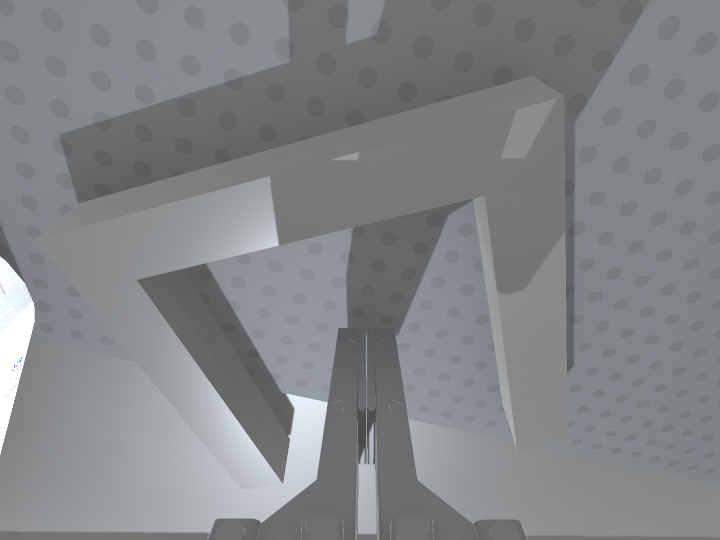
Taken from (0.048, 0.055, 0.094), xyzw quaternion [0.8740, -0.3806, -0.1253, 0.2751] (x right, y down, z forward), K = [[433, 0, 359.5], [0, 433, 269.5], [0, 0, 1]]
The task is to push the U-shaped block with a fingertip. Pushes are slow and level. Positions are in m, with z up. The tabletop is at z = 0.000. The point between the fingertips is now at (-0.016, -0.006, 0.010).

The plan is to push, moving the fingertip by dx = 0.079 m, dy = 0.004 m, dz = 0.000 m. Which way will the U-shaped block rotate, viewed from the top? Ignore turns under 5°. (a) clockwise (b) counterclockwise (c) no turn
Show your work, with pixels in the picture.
The push goes from (366, 357) to (629, 140).
In the picture, it goes mostly right.
The center of mass is at (336, 303).
The push's line passes below the center of mass.
Pushing right, below the center of mass, turns it counterclockwise.
Answer: b

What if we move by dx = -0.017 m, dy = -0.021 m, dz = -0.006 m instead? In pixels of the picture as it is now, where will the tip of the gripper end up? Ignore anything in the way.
(378, 401)

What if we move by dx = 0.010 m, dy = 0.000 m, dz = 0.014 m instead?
(395, 379)

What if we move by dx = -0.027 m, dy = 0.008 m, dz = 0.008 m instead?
(278, 411)
